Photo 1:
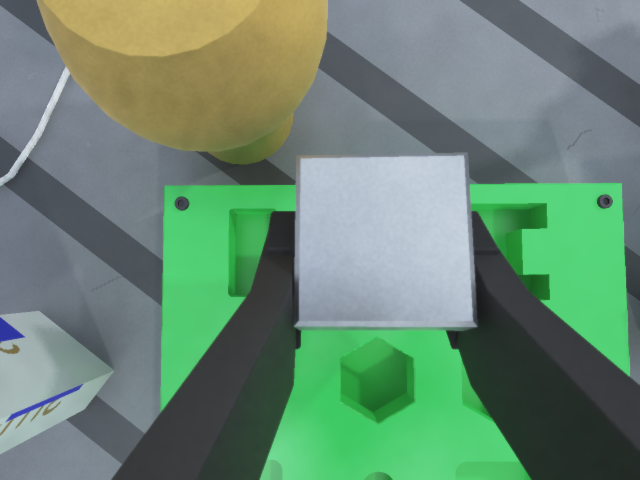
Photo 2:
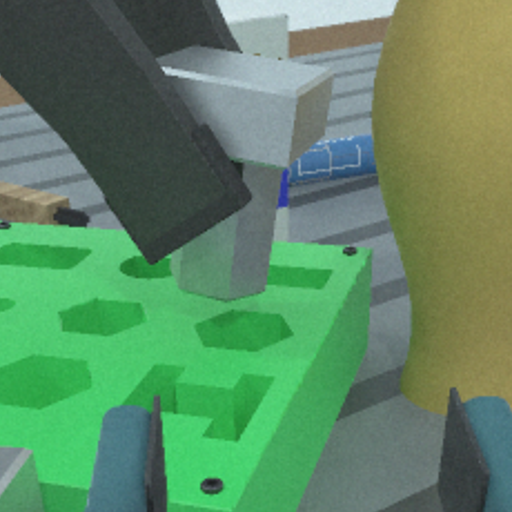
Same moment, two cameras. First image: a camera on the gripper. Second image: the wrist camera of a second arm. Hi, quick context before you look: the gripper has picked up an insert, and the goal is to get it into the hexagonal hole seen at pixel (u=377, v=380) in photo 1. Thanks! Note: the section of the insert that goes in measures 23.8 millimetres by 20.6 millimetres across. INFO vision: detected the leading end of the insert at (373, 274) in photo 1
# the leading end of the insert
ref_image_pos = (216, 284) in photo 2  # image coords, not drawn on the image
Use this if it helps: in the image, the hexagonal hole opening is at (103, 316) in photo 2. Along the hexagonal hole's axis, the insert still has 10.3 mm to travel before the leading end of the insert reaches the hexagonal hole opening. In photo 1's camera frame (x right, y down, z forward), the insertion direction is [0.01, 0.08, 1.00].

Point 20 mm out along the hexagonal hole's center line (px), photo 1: (385, 394)
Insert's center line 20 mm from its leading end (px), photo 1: (376, 262)
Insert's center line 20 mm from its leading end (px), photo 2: (226, 199)
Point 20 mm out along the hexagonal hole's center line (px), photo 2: (93, 237)
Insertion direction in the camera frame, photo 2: [0.04, 0.83, 0.56]
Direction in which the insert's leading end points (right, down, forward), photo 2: [-0.11, 0.83, 0.55]
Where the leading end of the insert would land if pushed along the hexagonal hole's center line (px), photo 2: (218, 324)
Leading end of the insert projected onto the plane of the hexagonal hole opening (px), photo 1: (370, 275)
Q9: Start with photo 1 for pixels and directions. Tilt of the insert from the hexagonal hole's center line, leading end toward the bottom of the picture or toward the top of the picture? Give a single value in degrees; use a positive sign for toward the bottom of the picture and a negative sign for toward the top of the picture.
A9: +8
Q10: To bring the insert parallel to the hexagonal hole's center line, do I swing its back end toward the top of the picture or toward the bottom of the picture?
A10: Down
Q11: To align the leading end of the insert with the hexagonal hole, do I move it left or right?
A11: Right
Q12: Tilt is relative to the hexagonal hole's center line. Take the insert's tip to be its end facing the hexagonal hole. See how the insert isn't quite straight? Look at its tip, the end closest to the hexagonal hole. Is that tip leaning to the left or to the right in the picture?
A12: Right
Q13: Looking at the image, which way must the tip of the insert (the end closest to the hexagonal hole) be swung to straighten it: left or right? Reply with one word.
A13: left
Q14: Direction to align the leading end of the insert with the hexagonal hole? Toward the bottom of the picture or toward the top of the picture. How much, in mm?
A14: 30 mm down
